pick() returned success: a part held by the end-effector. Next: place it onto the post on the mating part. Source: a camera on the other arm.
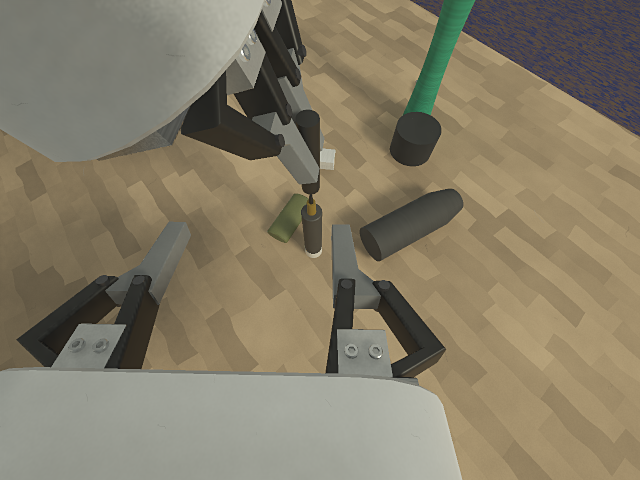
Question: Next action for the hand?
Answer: It's lined up and straight, so slide it straight on.

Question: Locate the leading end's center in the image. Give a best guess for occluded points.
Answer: (310, 187)

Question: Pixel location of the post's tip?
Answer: (310, 195)

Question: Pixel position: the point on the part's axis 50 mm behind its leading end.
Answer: (307, 119)

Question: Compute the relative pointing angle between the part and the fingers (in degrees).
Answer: 21°

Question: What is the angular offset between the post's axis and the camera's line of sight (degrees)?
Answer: 33°

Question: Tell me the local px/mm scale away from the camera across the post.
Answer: 1.4

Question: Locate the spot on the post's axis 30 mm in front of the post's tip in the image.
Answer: (309, 163)

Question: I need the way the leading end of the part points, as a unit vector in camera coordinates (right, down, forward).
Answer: [0.01, 0.44, 0.90]

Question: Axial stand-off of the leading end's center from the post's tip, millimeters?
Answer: 9 mm

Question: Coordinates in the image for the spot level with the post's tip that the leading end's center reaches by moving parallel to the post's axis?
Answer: (311, 195)
